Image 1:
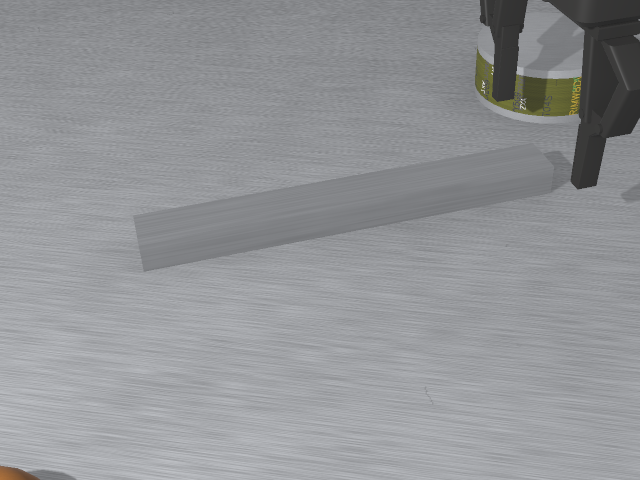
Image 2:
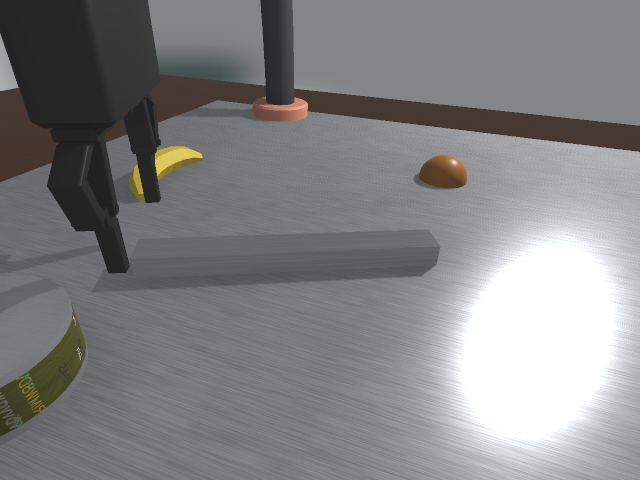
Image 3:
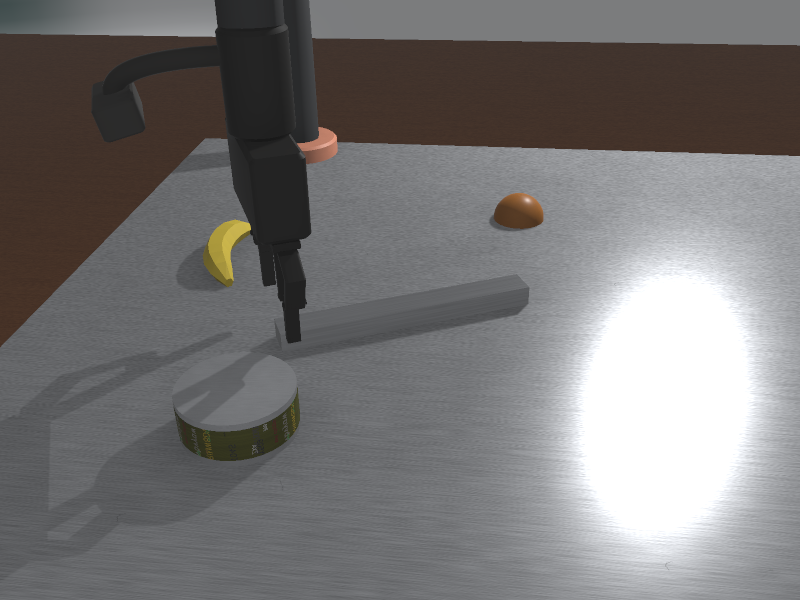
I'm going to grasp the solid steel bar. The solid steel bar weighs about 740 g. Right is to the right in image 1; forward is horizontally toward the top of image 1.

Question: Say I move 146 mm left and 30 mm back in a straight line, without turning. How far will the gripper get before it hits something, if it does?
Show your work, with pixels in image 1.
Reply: Path of the gripper's tip: [540, 137] to [261, 178]
Height above the table: 30 mm to 30 mm
Nothing is in the way.
Answer: All the way
